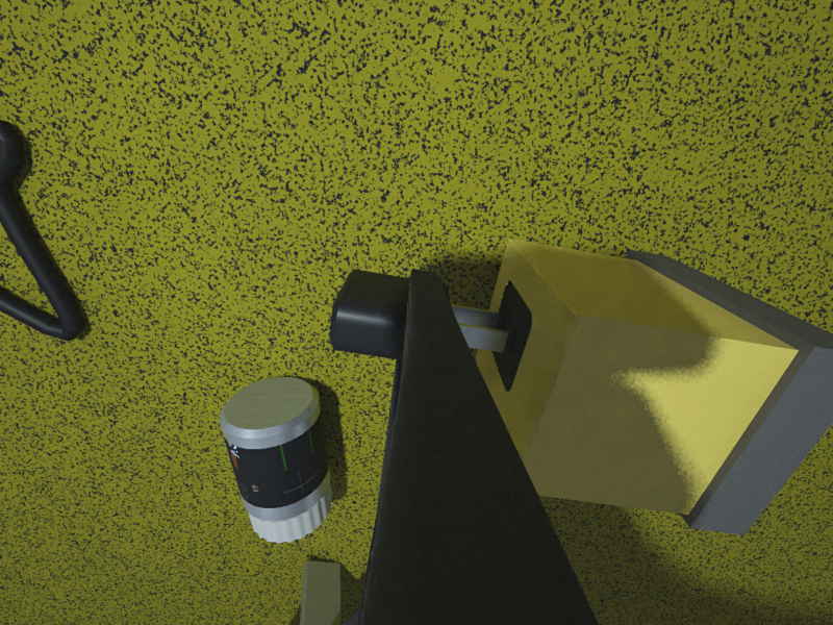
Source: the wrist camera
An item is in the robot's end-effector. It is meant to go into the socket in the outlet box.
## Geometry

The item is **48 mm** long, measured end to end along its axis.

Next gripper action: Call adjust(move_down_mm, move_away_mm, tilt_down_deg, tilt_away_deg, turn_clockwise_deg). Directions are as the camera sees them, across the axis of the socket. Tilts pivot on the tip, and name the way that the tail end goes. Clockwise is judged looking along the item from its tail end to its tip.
adjust(0.1, -0.1, 0, 0, 0)

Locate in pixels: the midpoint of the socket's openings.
(508, 332)

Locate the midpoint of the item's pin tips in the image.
(501, 331)

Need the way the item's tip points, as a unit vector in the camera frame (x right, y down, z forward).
[0.99, 0.16, 0.07]

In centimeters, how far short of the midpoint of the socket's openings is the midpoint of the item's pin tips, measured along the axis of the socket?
0.18 cm

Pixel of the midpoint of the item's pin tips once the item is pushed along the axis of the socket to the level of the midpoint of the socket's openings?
(507, 332)

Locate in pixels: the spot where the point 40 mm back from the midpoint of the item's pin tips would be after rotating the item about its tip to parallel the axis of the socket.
(367, 310)

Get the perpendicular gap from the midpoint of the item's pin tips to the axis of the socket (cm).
0.02 cm
